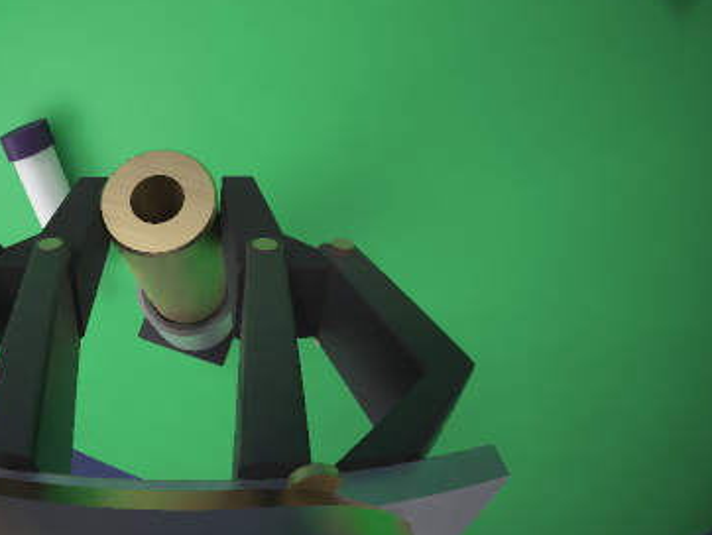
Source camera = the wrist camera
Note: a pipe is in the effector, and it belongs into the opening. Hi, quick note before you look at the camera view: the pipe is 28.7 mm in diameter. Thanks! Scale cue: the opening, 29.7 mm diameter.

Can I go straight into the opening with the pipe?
Yes. It's lined up and straight, so push it straight in.
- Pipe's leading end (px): (187, 285)
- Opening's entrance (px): (186, 286)
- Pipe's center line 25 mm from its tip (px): (179, 262)
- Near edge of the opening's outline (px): (199, 323)
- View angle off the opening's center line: 17°
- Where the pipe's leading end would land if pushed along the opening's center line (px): (187, 285)
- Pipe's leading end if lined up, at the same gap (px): (186, 285)
